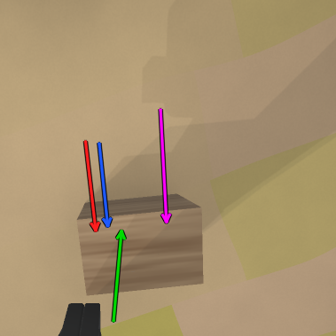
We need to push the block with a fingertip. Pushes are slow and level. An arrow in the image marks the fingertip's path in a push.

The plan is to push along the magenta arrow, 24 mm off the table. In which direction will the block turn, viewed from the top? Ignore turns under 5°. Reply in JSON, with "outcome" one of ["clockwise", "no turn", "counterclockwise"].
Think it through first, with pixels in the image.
The push goes from (160, 109) to (166, 221).
In the image, it goes mostly down.
The center of mass is at (137, 238). Projected to the push's height, it's at (140, 246).
The push's line passes right of the center of mass.
Pushing down, right of the center of mass, turns it clockwise.
Answer: {"outcome": "clockwise"}
